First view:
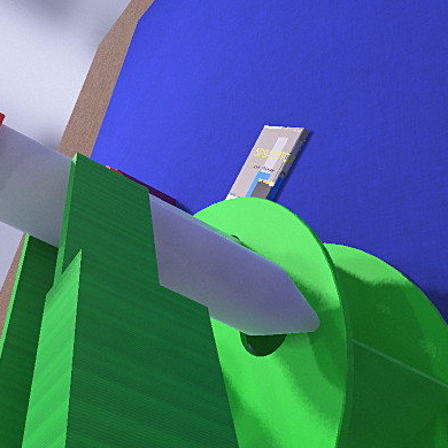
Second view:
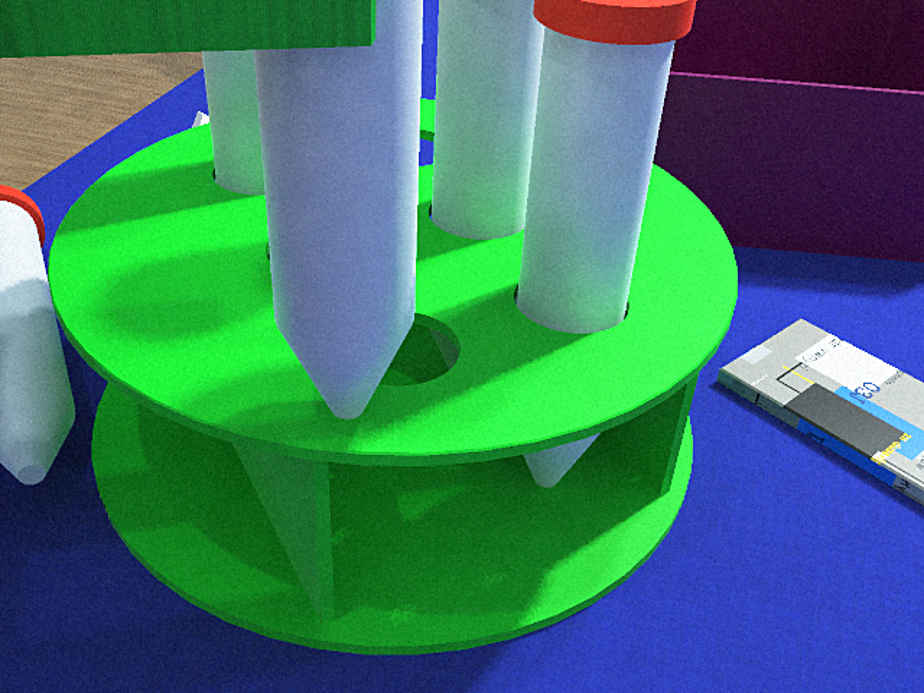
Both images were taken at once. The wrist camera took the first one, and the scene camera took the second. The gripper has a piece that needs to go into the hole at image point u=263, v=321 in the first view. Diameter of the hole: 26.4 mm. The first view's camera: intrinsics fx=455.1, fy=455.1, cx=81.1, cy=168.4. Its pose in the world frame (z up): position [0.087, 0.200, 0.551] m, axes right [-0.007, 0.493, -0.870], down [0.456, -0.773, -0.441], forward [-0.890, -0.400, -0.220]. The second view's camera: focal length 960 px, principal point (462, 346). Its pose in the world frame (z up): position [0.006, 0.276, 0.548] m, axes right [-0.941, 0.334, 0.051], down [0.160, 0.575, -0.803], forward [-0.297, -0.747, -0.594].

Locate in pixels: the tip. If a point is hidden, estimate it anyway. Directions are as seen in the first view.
(312, 322)

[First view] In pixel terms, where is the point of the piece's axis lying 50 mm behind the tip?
(189, 263)

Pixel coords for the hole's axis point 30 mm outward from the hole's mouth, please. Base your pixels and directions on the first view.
(199, 291)

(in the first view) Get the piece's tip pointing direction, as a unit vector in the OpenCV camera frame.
[0.87, 0.44, 0.22]

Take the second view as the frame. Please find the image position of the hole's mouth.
(397, 346)

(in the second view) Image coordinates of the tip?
(347, 408)

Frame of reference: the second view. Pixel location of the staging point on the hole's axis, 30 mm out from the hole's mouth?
(399, 220)

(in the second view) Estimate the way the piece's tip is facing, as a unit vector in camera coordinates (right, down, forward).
[-0.05, 0.80, 0.59]

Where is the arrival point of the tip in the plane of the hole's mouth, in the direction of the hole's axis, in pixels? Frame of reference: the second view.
(347, 409)

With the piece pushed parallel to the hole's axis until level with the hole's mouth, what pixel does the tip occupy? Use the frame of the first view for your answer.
(312, 322)

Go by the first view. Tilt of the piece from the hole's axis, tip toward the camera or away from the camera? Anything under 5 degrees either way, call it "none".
none

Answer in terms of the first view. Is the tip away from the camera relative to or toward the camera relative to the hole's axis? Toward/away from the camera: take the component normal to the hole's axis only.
toward
